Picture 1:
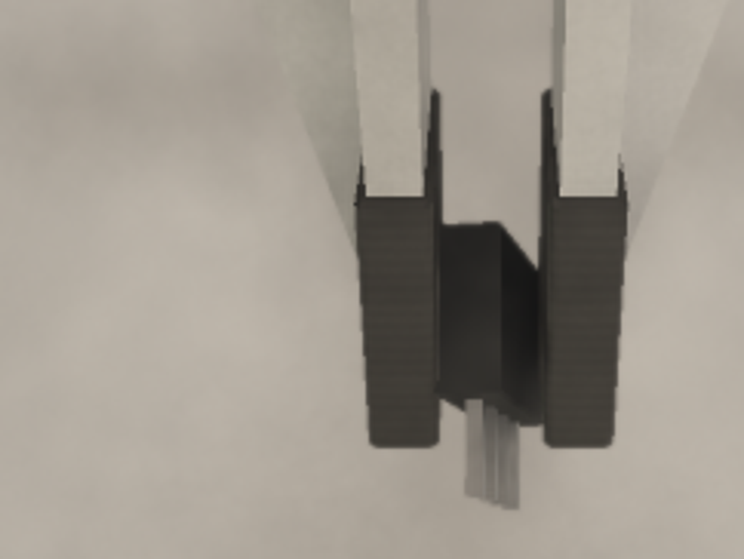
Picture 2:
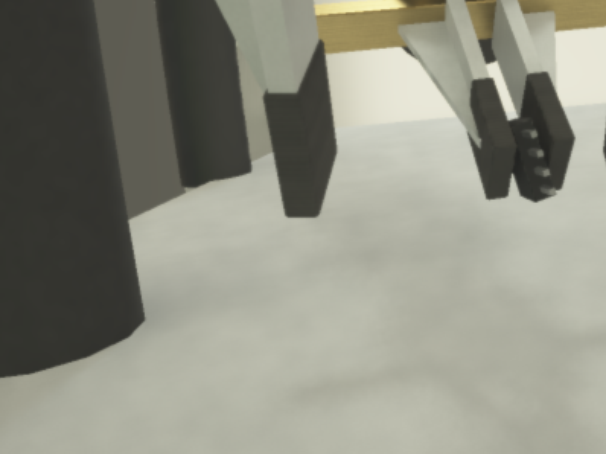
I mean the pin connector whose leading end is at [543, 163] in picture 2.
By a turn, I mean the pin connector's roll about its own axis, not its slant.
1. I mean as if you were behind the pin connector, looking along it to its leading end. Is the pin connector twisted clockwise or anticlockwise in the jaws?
clockwise
